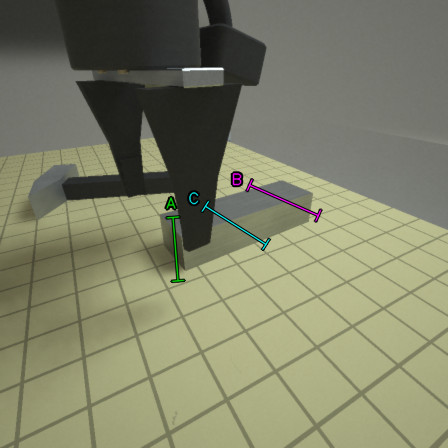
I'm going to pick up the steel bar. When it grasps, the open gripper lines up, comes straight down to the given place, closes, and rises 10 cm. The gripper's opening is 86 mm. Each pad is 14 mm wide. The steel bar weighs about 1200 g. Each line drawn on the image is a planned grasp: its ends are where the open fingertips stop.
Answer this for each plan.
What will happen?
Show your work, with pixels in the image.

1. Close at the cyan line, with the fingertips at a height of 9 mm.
Open fingertips: (205, 206) and (265, 244)
Way in: clear.
The fingers overlap it by 20 mm from their tips.
Width at the pads: 40 mm
Once gripped, the pads press on it head-on.
Weight: about 1200 g
Center of mass: (241, 218), 5 mm horizontally from the middle of where it's gripped
The pads can hold that.
Answer: It's held firmly, and lifts cleanly.
